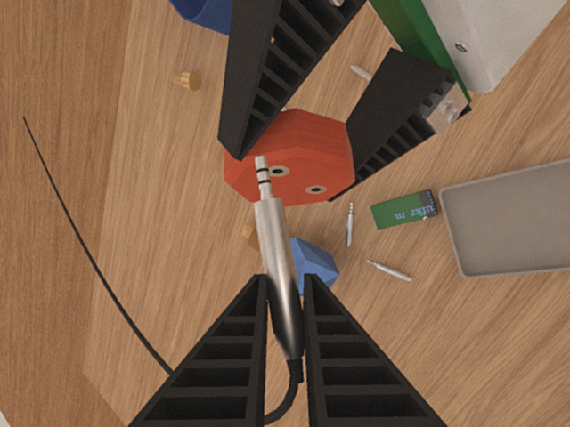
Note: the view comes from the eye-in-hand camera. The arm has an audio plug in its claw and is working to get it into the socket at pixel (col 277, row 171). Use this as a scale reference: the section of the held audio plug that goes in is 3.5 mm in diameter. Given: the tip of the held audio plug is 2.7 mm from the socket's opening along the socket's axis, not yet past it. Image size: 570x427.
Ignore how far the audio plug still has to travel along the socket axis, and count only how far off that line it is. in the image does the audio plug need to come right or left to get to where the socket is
right
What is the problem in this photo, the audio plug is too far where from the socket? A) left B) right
A
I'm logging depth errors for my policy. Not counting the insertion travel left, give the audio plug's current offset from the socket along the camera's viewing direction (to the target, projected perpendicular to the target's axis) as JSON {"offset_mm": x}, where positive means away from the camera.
{"offset_mm": -15.0}
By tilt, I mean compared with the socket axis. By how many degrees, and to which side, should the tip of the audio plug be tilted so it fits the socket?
8° to the right
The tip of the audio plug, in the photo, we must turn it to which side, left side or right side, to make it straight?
right
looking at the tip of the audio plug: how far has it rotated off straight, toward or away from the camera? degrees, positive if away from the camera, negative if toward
-7°
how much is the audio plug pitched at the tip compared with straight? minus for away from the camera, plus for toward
+7°
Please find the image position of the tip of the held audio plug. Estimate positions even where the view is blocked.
(260, 156)
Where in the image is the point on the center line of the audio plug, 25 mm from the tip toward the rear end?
(274, 241)
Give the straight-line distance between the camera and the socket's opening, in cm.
11.2 cm
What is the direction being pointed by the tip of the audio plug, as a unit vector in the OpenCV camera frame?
[-0.17, -0.96, 0.22]
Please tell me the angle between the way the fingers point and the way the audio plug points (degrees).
45
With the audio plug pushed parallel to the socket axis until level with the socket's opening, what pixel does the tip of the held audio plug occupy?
(260, 148)
